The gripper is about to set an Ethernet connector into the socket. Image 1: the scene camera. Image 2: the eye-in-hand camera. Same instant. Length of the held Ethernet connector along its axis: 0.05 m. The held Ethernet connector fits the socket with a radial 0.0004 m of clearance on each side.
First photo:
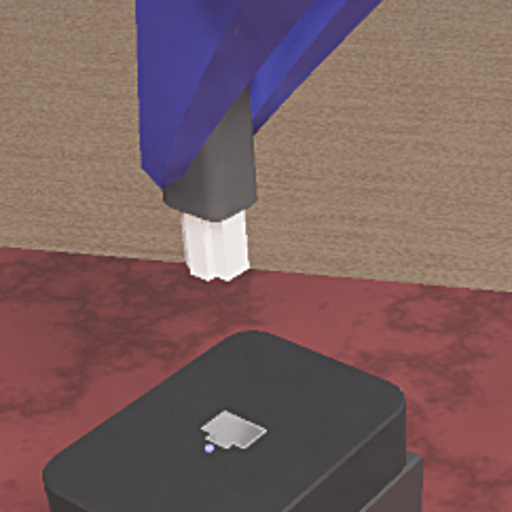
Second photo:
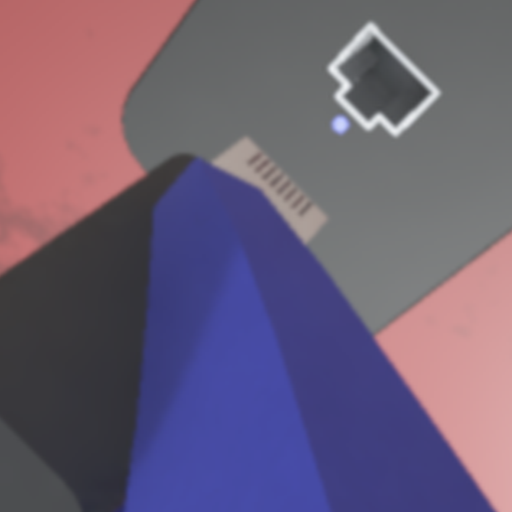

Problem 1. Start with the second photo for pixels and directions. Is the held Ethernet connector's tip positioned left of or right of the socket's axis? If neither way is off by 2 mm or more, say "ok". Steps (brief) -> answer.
Tip at (267, 197), socket at (383, 80)
Gap along the axis ≈ 44.3 mm
Pushed straight in, it lands at (386, 86)
Its miss has a component of 3.9 px right
Scale that way ≈ 7.2 px/mm
Offset = 3.9 / 7.2 = 0.5 mm
So: ok

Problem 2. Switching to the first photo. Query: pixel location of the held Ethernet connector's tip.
(217, 267)

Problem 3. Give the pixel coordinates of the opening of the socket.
(234, 429)

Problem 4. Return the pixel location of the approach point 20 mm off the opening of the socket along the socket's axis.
(226, 359)

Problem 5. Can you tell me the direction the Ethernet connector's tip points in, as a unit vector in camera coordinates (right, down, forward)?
[-0.01, 0.79, 0.61]

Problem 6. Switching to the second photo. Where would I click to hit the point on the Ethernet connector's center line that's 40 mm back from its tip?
(60, 391)

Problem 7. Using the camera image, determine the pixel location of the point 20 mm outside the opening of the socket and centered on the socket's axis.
(337, 121)

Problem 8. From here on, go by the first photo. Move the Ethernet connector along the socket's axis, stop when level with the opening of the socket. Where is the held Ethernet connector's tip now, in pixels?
(236, 431)
